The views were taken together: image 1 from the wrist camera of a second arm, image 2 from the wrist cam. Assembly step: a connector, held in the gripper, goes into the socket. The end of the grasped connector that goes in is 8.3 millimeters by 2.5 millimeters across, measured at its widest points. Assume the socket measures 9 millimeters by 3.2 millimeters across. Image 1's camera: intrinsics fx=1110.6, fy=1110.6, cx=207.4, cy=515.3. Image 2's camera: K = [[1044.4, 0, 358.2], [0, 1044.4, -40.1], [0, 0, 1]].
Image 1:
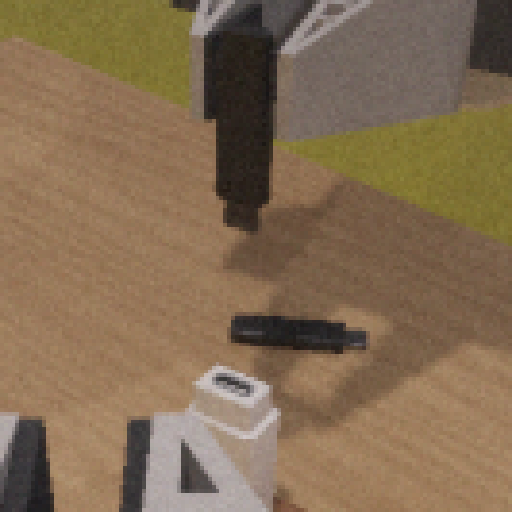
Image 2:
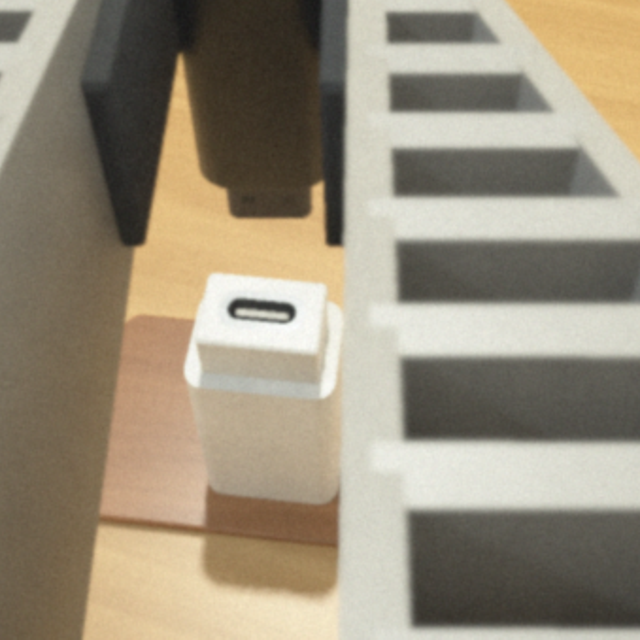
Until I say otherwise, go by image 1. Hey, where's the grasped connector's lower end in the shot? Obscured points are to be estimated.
(241, 227)

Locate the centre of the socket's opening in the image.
(233, 384)

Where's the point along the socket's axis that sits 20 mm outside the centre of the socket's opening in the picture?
(235, 311)

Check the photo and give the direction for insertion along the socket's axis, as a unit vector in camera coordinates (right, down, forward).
[0.00, 0.72, 0.69]

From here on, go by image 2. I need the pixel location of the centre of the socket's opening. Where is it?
(261, 311)

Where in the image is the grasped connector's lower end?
(270, 209)

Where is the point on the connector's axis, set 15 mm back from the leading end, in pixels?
(261, 109)

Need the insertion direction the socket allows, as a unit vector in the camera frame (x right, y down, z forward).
[0.00, 0.75, 0.66]

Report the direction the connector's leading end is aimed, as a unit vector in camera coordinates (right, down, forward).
[0.00, 0.75, 0.66]

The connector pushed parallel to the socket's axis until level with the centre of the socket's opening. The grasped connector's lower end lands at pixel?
(286, 381)

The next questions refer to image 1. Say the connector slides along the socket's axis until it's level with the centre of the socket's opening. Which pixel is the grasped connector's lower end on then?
(238, 359)

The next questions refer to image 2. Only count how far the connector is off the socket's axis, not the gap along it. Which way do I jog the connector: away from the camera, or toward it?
away

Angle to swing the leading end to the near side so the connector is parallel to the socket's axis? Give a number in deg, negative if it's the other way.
0

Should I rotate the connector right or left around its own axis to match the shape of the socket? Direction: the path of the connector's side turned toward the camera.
left

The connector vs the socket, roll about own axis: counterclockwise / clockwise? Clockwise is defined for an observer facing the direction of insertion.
counterclockwise

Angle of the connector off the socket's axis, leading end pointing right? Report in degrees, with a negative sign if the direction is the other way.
0

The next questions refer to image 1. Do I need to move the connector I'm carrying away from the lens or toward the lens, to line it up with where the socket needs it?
I need to move it toward the lens.
